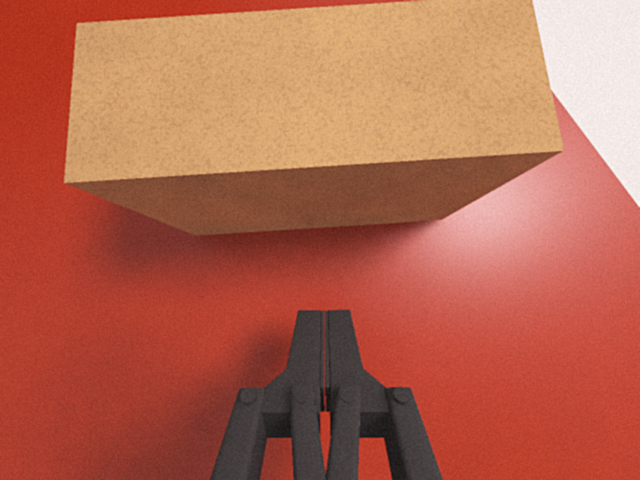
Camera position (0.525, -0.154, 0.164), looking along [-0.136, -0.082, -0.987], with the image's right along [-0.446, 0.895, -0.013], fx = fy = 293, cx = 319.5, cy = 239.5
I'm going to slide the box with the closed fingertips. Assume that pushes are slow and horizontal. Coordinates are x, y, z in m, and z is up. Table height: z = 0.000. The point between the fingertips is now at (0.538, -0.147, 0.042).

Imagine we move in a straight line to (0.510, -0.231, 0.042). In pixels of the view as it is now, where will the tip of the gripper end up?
(182, 176)

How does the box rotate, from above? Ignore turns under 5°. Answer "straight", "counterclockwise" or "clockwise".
clockwise

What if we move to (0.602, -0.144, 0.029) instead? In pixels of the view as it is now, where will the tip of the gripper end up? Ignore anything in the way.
(262, 463)

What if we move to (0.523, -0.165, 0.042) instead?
(302, 270)

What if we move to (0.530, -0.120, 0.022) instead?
(384, 327)

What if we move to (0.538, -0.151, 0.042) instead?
(315, 317)

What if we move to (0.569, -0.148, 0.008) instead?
(294, 370)

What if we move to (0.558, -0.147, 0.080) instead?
(291, 407)
